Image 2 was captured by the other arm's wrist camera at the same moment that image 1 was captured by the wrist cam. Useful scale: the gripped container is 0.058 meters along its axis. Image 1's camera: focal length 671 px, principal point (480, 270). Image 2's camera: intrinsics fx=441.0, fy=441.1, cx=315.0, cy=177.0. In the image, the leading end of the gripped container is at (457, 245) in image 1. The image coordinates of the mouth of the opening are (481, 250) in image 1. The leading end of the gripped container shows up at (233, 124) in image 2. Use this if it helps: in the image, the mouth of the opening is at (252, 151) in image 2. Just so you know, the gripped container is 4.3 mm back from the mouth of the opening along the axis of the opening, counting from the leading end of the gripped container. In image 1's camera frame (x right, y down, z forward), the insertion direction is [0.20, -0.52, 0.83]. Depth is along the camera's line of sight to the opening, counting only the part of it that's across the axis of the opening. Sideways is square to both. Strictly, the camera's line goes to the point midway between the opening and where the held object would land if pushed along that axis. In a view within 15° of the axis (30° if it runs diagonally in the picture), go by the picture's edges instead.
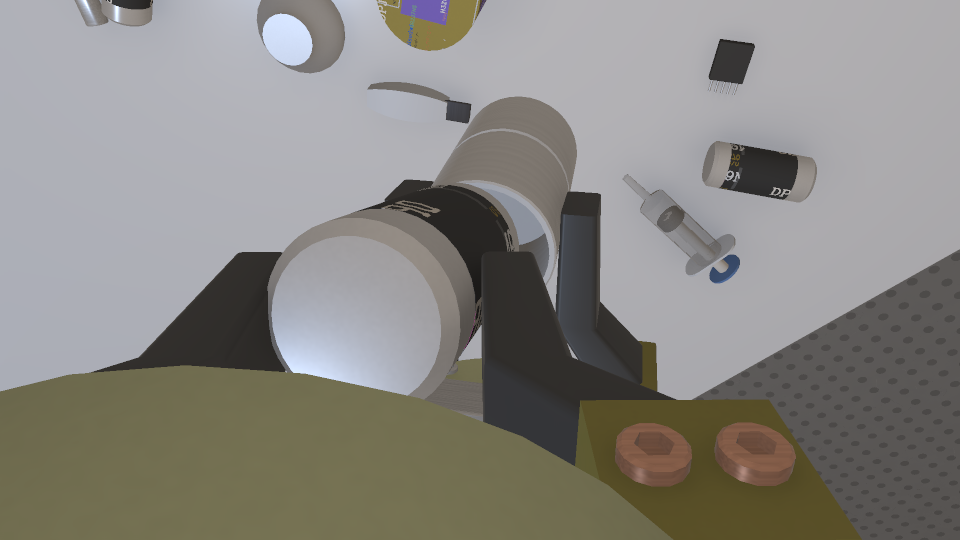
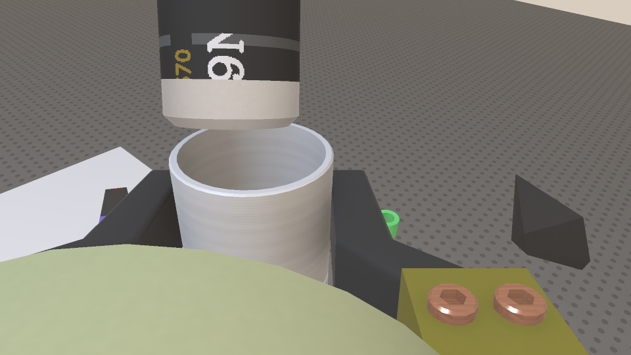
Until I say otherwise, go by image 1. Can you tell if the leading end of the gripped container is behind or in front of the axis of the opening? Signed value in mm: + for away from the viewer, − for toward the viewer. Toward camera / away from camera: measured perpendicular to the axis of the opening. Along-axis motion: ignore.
-1

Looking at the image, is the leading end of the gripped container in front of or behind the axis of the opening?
in front

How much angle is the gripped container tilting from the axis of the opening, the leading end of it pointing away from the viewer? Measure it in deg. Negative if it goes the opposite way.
18

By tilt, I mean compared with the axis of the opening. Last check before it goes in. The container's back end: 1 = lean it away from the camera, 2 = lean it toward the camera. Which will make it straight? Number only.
1

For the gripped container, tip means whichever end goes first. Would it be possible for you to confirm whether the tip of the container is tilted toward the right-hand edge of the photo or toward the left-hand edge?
It is tilted toward the right-hand edge.
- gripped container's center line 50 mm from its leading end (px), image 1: (376, 307)
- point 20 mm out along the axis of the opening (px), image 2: (246, 52)
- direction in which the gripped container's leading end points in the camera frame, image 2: [-0.02, 0.98, 0.20]
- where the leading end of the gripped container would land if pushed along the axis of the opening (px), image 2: (234, 143)
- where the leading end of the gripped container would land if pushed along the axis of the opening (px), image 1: (461, 235)

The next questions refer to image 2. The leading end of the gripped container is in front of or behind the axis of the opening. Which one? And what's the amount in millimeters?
behind, 4 mm
